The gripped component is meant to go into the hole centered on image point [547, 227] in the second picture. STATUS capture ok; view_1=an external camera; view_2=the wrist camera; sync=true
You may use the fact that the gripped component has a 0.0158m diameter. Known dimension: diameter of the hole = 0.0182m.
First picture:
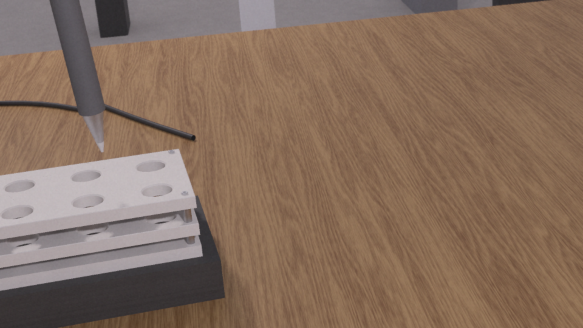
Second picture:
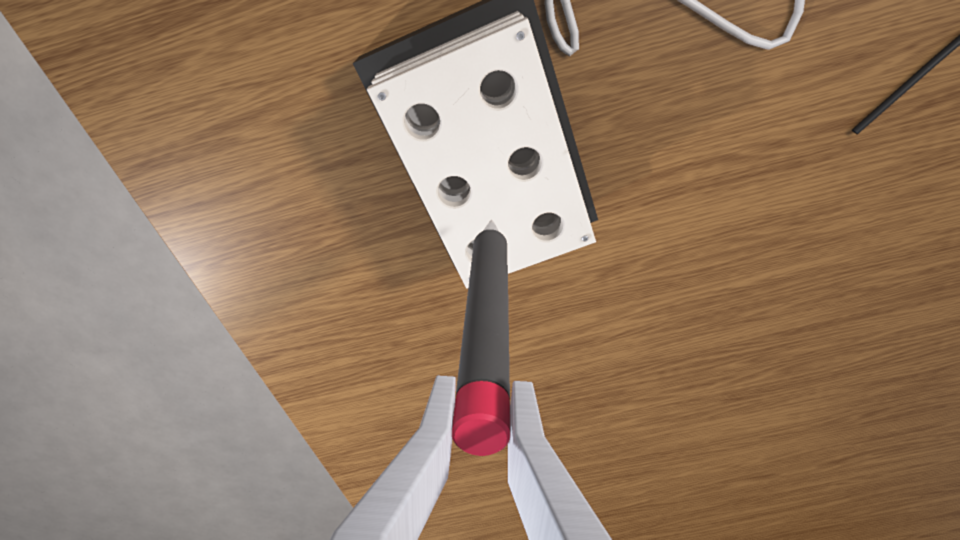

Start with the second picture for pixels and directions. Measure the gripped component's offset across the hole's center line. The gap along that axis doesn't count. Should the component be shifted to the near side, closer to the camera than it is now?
No
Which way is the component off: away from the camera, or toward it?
toward
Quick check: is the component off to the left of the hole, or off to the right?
It's off to the left.
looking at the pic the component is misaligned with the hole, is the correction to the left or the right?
to the right
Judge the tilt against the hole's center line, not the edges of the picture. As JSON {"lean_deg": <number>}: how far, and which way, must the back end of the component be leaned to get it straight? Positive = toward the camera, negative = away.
{"lean_deg": -4.1}
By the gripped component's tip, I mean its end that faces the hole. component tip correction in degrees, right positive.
-4.5
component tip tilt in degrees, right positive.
4.5
